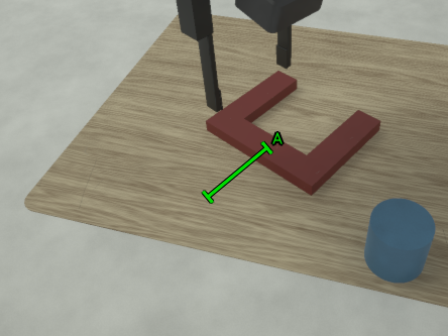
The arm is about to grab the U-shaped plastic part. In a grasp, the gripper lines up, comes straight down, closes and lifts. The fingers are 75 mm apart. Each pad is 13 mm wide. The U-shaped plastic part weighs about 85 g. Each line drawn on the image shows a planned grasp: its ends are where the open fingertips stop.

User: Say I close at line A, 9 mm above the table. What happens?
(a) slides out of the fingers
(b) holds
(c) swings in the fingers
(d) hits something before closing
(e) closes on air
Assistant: d
